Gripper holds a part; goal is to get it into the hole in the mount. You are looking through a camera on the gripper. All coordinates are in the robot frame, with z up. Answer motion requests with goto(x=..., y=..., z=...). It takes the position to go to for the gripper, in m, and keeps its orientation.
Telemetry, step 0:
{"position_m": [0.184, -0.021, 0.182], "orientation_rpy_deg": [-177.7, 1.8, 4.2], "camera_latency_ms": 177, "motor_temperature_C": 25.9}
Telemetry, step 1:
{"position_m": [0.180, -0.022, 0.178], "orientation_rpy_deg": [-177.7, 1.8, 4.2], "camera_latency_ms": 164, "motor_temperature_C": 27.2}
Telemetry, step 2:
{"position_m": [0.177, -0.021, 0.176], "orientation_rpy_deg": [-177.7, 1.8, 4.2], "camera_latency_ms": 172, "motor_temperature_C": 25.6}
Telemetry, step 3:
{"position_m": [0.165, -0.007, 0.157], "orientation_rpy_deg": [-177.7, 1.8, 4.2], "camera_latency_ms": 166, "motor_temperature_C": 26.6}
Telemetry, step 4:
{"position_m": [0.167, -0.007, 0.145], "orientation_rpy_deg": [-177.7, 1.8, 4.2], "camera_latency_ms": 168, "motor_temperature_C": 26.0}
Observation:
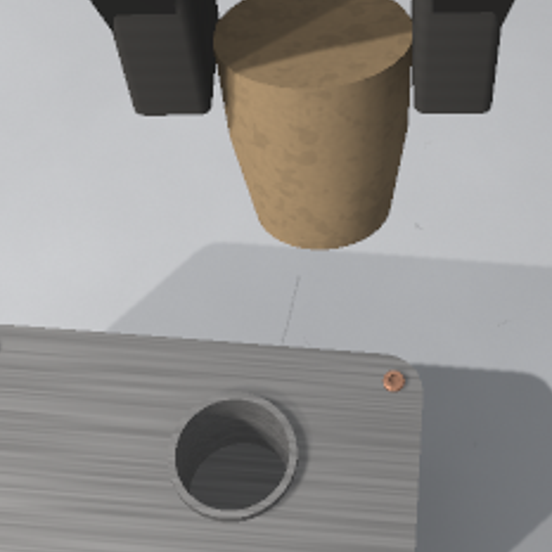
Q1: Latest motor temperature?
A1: 26.0 C
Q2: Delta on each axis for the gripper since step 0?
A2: [-0.017, 0.014, -0.037]
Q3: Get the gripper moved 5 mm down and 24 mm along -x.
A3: goto(x=0.143, y=-0.007, z=0.140)
